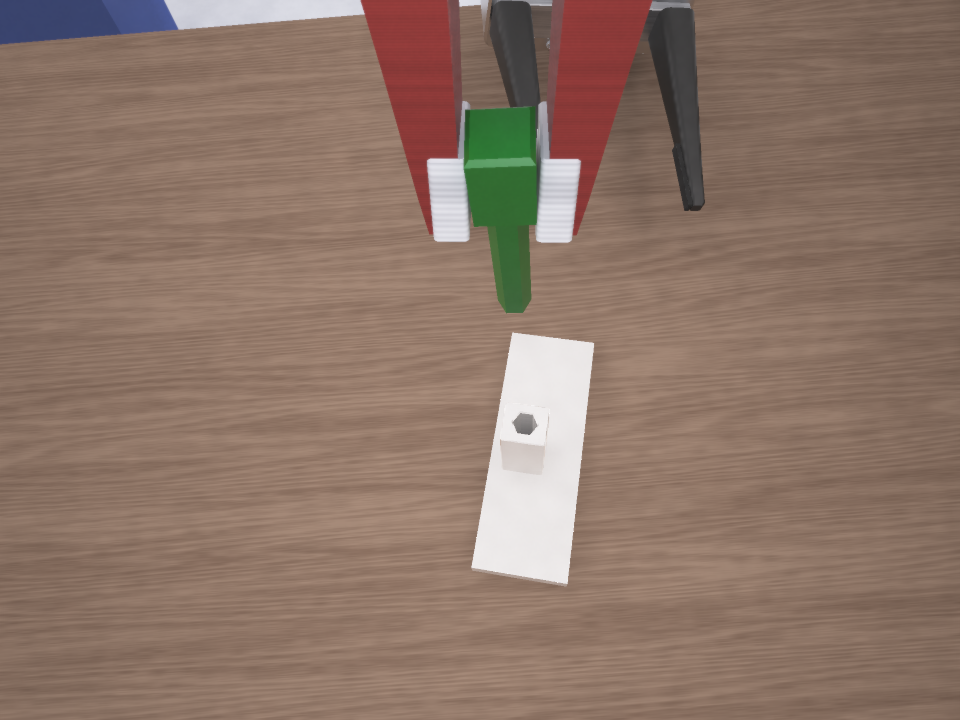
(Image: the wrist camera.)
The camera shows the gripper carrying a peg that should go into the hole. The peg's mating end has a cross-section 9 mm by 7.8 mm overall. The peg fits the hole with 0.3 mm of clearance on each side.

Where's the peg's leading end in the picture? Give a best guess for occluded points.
(514, 300)
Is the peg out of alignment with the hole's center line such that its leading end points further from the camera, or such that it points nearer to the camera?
Further
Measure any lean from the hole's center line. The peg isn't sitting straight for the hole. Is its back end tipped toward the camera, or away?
Toward
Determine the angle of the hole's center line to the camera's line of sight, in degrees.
22°
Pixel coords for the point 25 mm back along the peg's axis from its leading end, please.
(510, 255)
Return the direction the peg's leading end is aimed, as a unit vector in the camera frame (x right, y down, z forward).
[0.09, 0.34, 0.93]
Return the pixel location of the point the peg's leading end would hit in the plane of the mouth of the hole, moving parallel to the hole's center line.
(515, 421)
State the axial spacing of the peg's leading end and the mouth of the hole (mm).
86.3 mm
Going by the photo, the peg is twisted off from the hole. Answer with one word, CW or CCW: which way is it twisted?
CCW
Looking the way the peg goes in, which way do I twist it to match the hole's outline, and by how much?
Clockwise, 9°
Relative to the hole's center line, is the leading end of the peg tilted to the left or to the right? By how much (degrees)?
Right, 2°
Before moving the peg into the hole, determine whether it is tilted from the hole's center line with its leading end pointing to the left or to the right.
Right
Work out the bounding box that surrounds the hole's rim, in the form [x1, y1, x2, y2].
[513, 412, 537, 434]
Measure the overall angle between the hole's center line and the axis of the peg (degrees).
7°
